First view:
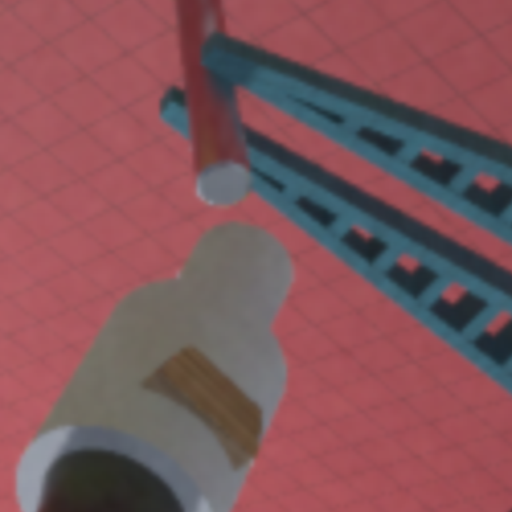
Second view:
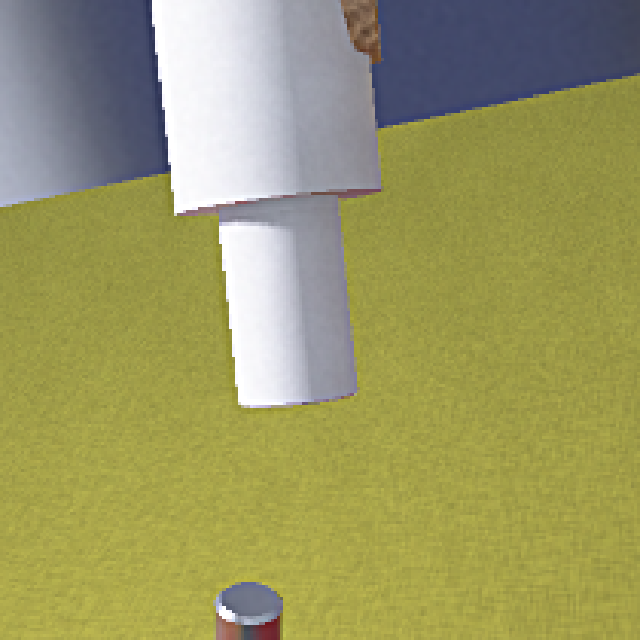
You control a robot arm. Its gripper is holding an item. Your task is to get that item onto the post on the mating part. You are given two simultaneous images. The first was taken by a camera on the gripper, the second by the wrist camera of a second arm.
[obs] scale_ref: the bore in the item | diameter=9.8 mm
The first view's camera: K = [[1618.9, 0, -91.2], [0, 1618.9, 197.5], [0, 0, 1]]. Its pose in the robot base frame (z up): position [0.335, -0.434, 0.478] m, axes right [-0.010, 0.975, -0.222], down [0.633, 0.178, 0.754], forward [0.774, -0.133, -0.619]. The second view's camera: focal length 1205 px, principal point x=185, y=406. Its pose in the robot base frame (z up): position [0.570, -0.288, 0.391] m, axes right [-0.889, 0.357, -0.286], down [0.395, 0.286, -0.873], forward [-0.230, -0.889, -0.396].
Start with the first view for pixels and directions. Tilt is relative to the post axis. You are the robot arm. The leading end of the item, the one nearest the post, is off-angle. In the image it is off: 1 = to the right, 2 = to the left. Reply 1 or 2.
1

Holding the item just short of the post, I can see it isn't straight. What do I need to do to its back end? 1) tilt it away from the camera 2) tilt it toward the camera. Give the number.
1

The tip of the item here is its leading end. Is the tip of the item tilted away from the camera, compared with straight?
Yes

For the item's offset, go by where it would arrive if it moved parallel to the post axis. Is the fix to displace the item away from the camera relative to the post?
Yes

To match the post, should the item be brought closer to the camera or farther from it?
Farther

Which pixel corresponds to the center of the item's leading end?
x=243, y=264

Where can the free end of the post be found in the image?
x=224, y=187

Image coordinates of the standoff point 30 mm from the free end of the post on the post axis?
x=241, y=308

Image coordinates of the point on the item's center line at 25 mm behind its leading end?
x=191, y=361

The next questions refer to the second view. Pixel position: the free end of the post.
x=249, y=599

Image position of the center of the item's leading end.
x=298, y=399

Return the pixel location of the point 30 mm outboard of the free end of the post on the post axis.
x=252, y=395

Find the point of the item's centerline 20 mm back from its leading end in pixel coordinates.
x=281, y=237

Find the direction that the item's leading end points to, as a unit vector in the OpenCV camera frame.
[0.11, 0.99, 0.10]

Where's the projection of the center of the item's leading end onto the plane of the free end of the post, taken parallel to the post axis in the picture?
x=292, y=584

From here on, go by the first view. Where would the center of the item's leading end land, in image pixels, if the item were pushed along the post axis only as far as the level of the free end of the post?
x=226, y=153

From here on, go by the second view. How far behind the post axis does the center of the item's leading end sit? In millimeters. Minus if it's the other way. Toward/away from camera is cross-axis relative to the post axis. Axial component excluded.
4
